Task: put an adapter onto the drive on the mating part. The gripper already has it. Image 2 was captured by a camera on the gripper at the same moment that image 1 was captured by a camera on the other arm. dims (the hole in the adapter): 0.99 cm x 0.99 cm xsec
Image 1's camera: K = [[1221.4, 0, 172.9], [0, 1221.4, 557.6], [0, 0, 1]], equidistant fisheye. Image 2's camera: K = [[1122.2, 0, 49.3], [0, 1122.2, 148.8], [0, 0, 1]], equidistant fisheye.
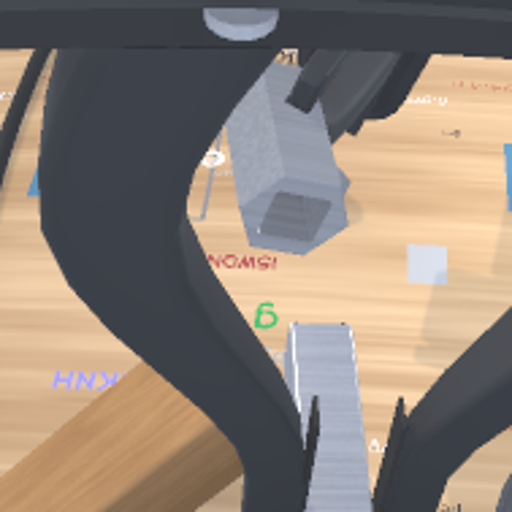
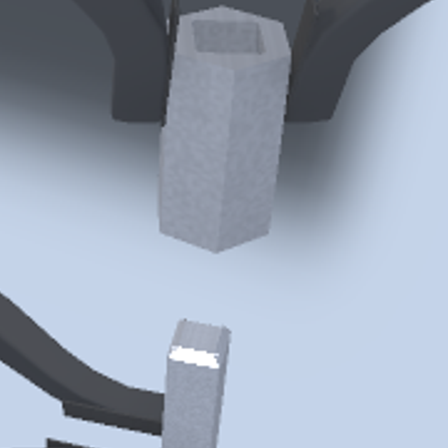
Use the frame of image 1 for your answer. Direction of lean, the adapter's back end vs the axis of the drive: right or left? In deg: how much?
Left, 4°
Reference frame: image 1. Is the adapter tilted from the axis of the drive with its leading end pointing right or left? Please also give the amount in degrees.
Right, 4°
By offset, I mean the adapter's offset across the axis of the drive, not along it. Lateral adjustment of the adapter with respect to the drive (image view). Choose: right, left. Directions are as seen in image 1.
Right
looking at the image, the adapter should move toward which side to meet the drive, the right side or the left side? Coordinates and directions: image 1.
the right side
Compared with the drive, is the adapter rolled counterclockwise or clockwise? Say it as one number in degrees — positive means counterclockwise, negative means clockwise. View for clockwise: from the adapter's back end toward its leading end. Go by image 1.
15
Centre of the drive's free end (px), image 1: [316, 337]
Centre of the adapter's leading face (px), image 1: [294, 217]
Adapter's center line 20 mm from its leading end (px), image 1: [278, 140]
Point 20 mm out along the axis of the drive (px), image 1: [307, 244]
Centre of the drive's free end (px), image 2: [200, 337]
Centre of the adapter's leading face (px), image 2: [212, 215]
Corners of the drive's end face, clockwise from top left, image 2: [183, 317], [226, 325], [217, 358], [172, 349]
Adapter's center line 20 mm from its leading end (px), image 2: [222, 107]
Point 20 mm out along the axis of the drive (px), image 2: [207, 252]
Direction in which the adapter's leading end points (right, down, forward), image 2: [0.01, 0.83, 0.55]
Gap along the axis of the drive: 26.4 mm
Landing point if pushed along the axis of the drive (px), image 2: [202, 330]
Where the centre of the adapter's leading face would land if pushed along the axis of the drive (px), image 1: [305, 337]
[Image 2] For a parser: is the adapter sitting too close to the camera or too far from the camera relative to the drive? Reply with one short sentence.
It is too far from the camera.
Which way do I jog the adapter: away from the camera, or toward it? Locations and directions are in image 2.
toward
